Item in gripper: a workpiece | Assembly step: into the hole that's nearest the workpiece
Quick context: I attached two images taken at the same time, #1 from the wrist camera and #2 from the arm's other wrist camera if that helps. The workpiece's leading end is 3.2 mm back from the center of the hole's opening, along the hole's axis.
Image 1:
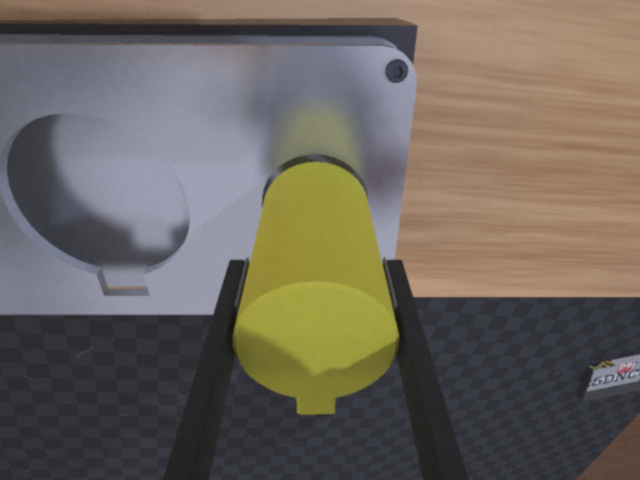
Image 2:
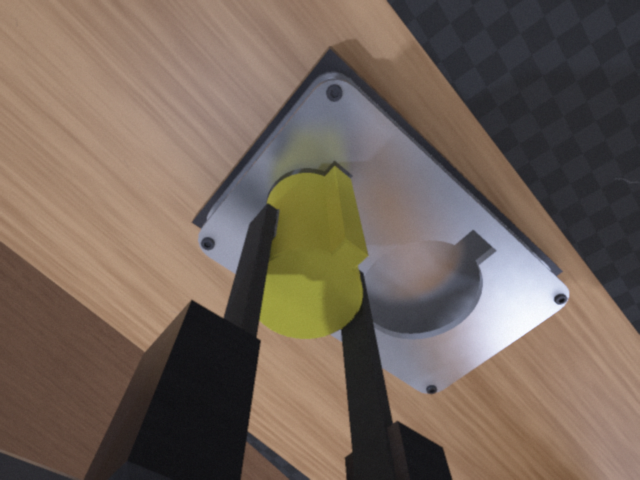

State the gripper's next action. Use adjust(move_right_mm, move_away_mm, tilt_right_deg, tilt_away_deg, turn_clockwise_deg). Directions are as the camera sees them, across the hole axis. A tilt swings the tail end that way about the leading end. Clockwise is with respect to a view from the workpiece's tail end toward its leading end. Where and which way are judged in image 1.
adjust(-0.3, -0.1, 0, 0, 0)
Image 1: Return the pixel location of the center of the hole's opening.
(315,205)
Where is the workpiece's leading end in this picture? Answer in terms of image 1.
(316,210)
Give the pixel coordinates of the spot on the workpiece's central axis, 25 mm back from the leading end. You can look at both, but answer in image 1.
(316,260)
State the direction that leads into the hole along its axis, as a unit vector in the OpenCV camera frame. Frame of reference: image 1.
[-0.01, -0.54, 0.84]
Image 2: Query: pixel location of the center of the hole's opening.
(307,207)
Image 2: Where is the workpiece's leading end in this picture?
(306,210)
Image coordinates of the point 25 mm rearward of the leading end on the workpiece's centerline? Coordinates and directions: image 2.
(306,244)
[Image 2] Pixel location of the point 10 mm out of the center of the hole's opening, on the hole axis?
(307,219)
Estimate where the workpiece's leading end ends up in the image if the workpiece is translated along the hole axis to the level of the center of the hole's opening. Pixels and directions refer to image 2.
(307,206)
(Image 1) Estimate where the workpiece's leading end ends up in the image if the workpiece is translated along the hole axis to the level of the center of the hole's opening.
(316,205)
